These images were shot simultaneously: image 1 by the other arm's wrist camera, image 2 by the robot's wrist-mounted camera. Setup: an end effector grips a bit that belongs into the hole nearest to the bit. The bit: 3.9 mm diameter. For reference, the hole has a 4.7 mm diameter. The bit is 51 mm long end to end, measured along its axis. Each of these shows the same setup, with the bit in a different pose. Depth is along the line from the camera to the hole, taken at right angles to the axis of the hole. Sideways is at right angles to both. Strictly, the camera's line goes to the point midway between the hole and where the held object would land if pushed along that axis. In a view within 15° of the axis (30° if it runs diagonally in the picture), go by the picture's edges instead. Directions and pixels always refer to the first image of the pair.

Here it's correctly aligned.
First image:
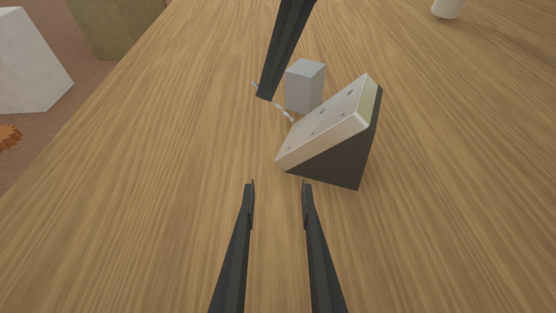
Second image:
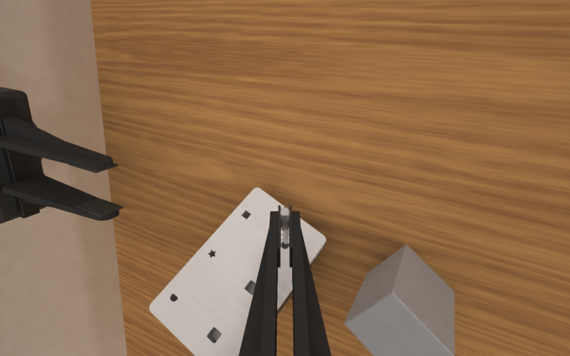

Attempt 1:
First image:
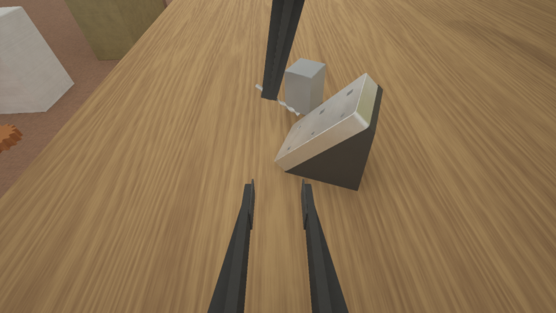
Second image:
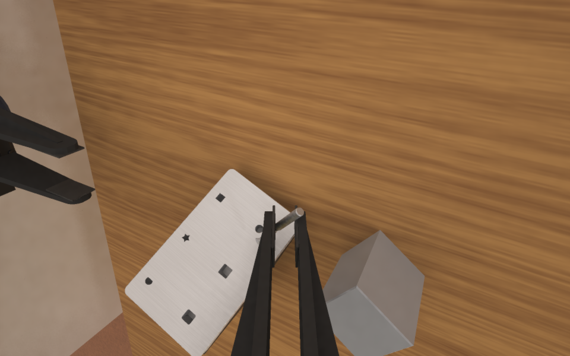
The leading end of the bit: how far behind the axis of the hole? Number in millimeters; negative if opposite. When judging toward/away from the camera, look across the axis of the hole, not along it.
-0.3

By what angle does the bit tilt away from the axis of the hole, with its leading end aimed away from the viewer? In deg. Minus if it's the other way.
-25
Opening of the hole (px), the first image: (299, 127)

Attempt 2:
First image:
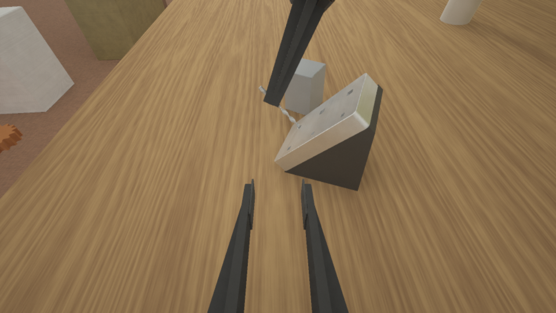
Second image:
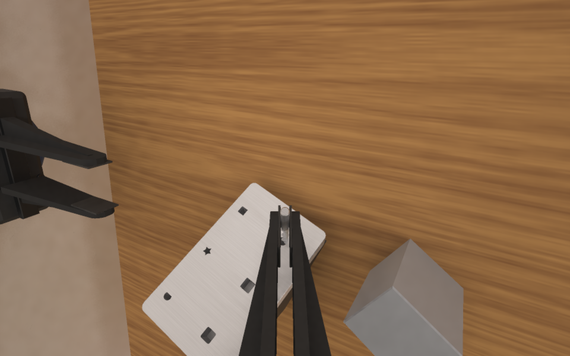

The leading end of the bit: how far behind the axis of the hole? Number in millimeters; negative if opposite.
1.3

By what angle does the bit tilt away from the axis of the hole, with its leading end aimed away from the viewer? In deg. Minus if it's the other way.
-2
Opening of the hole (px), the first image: (299, 127)

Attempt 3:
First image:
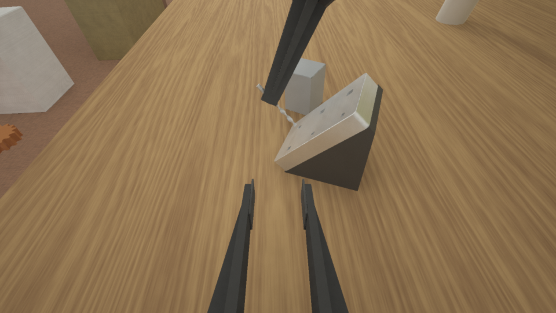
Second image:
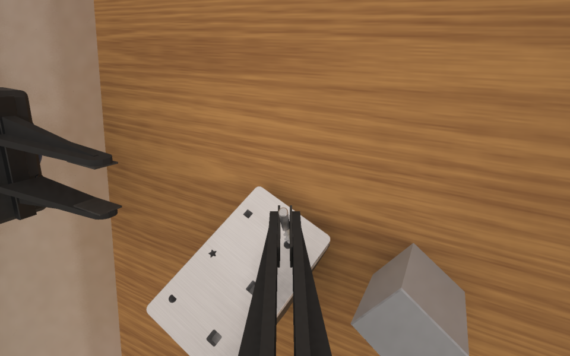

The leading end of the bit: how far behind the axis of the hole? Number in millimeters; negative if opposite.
0.1

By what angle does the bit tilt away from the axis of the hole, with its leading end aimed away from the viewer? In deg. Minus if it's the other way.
3
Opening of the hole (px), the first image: (299, 127)

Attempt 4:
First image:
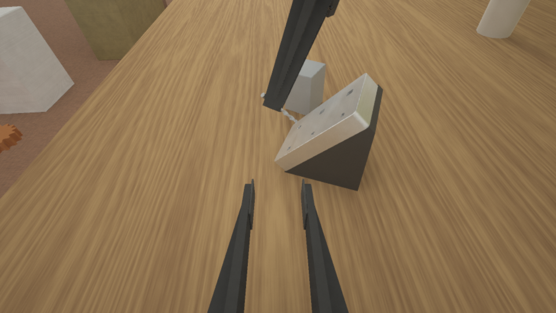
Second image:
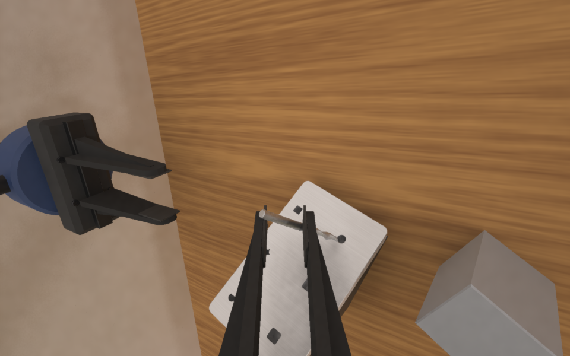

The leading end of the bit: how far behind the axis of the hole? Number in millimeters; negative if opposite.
-2.6

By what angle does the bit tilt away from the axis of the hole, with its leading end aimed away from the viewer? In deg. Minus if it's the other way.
35
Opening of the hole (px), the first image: (299, 127)

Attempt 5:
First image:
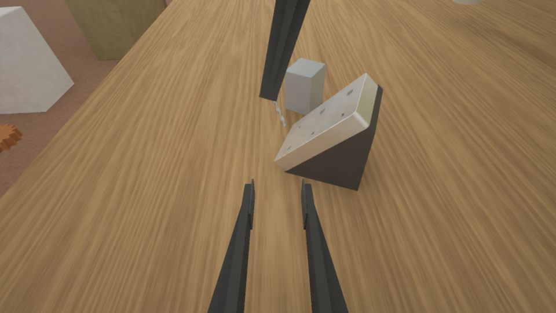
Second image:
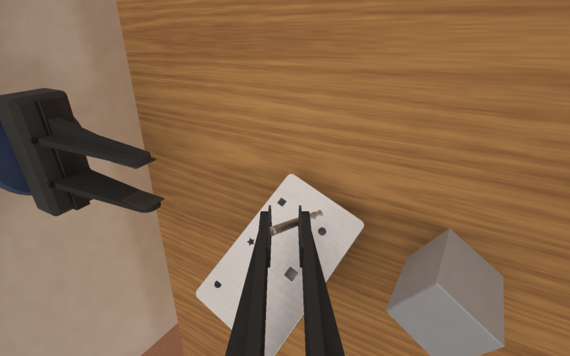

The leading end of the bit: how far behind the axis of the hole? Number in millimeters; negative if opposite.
0.2

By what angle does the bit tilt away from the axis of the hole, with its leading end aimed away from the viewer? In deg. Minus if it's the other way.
27
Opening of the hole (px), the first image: (299, 127)
